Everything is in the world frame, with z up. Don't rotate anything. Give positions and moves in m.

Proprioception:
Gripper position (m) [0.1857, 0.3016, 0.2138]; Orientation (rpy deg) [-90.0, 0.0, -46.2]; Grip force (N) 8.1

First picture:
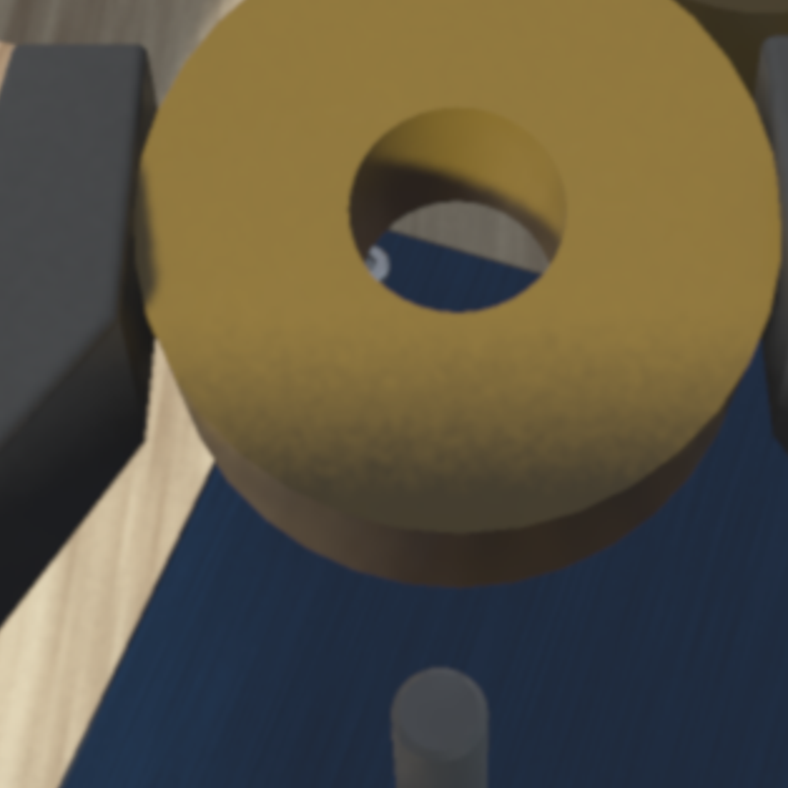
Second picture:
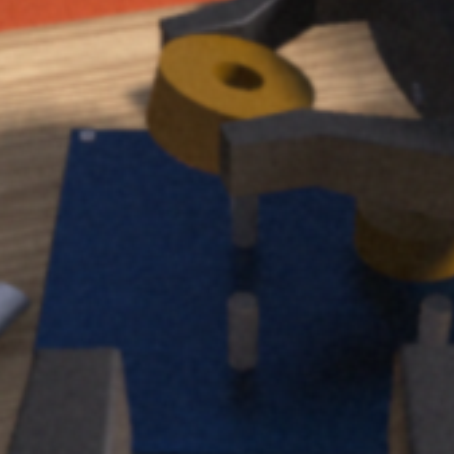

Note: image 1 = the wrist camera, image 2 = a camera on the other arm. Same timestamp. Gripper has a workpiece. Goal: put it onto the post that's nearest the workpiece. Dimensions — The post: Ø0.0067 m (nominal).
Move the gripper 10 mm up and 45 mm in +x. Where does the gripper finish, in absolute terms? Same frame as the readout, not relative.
[0.2307, 0.3016, 0.2238]
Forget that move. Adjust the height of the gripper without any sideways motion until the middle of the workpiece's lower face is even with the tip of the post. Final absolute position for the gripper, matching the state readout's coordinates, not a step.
[0.1857, 0.3016, 0.1682]
